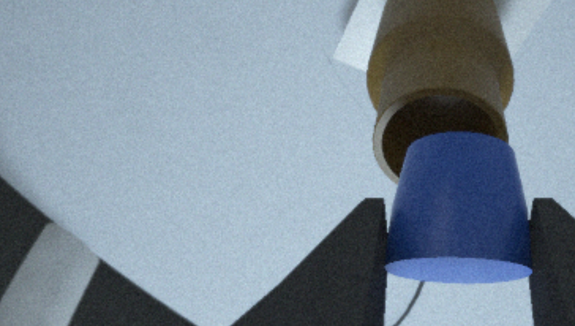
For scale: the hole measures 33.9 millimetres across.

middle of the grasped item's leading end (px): (461, 155)
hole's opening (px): (440, 146)
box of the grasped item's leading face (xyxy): [407, 132, 514, 174]
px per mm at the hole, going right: 3.5
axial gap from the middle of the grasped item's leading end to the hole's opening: 14.0 mm
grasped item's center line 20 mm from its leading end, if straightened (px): (463, 208)
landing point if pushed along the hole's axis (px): (459, 125)
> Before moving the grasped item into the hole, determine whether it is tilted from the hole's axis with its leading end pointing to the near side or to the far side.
near side
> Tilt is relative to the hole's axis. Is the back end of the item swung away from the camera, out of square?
Yes
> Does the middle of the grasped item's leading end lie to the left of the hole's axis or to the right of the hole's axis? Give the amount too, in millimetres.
5.4 mm right
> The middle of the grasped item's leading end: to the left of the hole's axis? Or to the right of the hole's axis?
right
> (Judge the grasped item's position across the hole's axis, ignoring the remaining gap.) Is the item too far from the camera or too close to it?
Too close to the camera, by 7.1 mm.
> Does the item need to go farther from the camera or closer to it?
Farther from the camera, by 7.1 mm.
